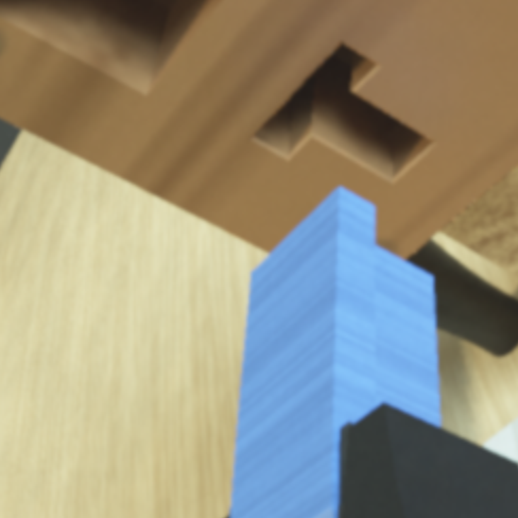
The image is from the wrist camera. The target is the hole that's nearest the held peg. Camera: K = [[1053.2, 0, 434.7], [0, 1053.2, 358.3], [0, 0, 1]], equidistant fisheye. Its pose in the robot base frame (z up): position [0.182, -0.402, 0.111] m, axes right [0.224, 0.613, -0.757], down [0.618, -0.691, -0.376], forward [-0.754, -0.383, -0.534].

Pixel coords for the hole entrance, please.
[355, 128]
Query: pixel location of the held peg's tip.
[354, 256]
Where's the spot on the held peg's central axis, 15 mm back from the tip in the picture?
[353, 375]
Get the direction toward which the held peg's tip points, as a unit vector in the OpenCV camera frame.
[-0.04, -0.79, 0.61]
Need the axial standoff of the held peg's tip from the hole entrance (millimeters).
11 mm
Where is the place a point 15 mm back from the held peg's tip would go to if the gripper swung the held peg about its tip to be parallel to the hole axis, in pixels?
[352, 376]
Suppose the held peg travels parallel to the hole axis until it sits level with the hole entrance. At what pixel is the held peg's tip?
[356, 183]
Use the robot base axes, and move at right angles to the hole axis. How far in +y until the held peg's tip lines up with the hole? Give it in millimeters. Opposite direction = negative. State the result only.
6
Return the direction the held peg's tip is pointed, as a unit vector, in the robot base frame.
[-0.96, 0.29, 0.00]
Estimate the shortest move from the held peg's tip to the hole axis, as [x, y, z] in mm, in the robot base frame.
[1.8, 5.8, 4.7]
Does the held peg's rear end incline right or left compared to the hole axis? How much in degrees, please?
Right, 0.2°
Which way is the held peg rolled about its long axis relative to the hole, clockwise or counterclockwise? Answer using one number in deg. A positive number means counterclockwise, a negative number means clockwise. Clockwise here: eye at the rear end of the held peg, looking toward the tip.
0.0
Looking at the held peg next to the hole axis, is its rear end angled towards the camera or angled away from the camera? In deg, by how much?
Towards, 0.1°
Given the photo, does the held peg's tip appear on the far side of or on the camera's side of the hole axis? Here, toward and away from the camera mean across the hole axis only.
Far side
